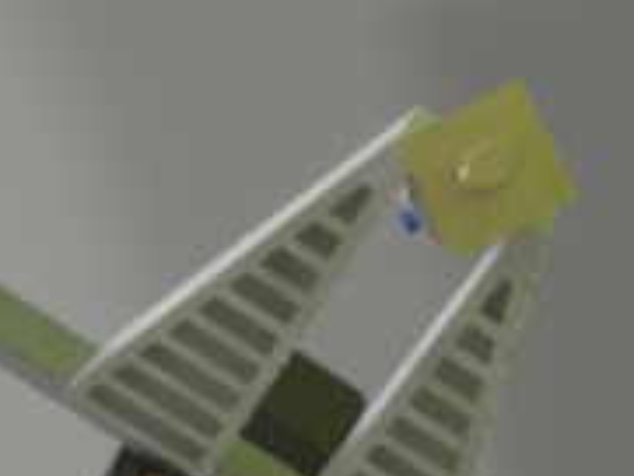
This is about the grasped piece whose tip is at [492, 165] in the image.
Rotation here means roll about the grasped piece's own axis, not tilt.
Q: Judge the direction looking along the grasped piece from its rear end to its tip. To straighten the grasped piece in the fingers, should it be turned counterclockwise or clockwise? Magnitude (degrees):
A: 29° clockwise
